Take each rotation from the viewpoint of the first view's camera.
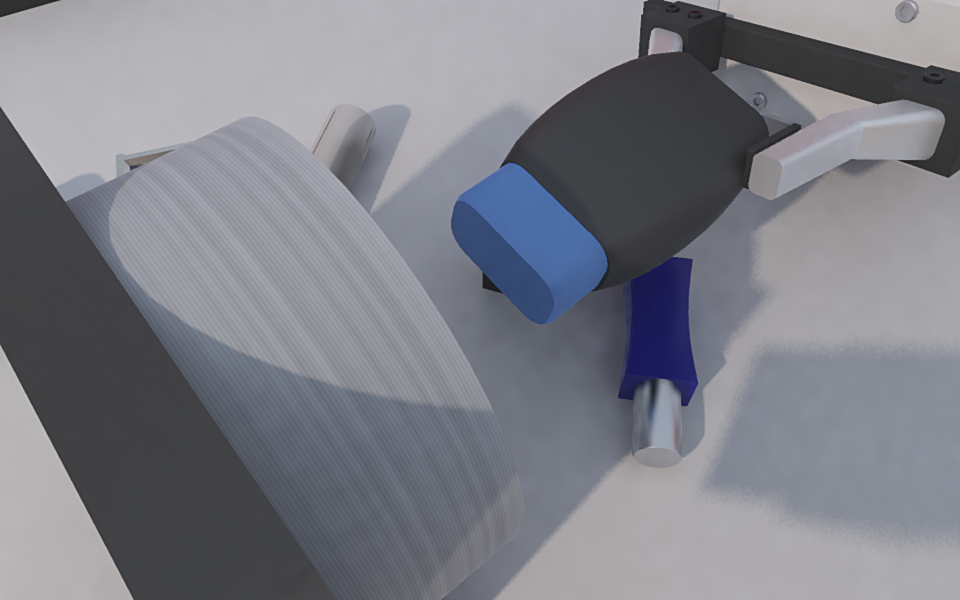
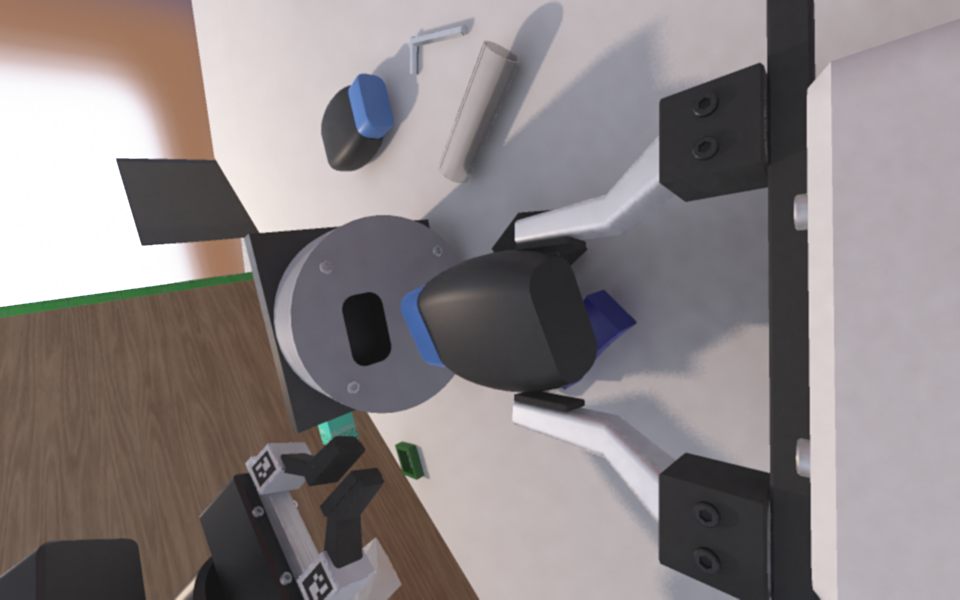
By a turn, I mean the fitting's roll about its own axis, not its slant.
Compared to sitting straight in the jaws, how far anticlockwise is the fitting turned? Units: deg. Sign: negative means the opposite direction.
-26
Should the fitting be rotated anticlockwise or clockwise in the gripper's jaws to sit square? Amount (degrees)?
26° anticlockwise
